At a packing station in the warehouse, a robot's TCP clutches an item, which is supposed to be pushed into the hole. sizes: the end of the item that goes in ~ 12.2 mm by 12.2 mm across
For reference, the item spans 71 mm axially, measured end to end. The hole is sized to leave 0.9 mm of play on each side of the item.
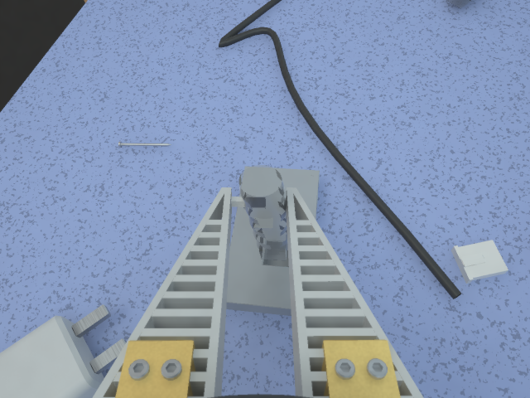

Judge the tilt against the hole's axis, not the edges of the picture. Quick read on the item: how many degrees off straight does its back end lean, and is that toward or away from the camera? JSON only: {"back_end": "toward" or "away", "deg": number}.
{"back_end": "toward", "deg": 5}
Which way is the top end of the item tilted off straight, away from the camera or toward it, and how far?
Toward the camera, 5 degrees
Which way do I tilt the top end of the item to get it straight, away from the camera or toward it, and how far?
Away from the camera, 5 degrees
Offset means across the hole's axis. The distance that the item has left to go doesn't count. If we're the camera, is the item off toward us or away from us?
toward us
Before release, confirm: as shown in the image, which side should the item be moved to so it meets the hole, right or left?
Right
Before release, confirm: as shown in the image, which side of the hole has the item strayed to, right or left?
Left
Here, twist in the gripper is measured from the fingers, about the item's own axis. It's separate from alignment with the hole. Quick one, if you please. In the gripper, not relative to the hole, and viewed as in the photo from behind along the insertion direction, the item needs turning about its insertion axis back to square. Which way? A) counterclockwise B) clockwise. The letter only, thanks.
A
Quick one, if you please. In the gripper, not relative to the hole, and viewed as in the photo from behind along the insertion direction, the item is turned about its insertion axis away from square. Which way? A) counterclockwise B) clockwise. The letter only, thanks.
B
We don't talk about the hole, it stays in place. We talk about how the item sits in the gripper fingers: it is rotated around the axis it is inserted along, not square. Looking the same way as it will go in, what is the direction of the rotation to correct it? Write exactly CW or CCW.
CCW
